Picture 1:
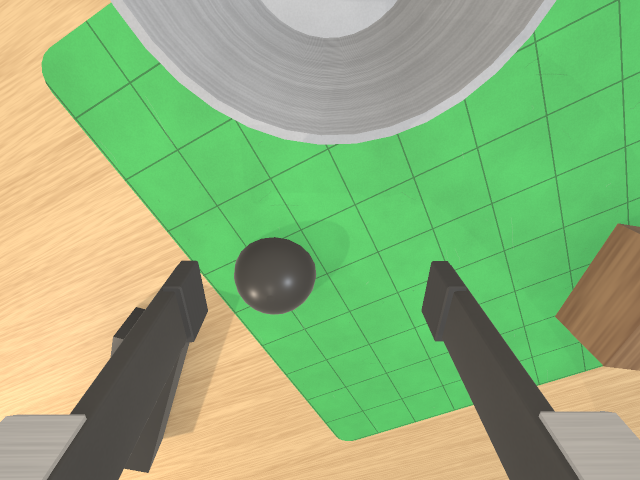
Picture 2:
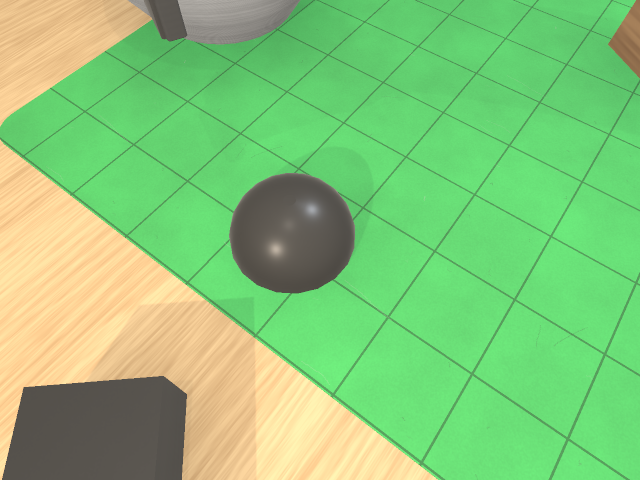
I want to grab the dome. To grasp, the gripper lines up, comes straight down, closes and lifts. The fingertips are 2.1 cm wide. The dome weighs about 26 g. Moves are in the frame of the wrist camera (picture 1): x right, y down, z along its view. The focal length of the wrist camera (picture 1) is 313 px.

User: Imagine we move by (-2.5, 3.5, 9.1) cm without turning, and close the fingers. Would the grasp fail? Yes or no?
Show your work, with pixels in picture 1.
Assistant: Open fingertips: (217, 319) and (343, 319)
Their height above the table: 1.6 cm
Way in: clear.
The fingers overlap it by 0.6 cm from their tips.
They meet a corner or a slope.
That's too steep for friction to hold.
Answer: Yes
